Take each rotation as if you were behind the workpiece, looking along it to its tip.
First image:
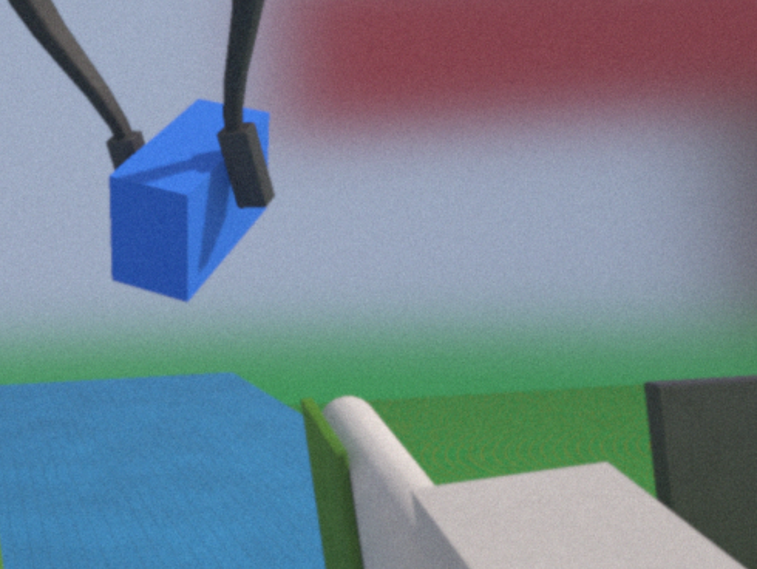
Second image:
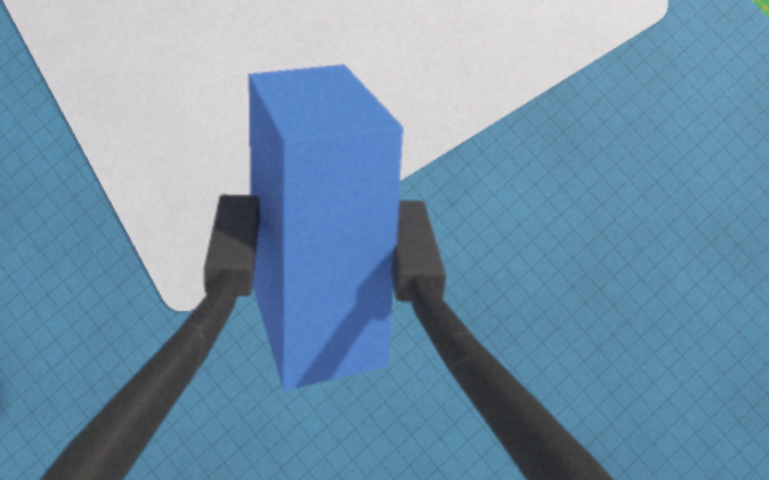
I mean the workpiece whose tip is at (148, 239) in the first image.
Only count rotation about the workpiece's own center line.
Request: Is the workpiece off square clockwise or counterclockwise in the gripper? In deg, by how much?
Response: 16° counterclockwise
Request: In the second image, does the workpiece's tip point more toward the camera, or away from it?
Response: away
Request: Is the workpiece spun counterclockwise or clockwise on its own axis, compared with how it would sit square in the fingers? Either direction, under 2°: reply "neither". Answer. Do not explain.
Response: counterclockwise
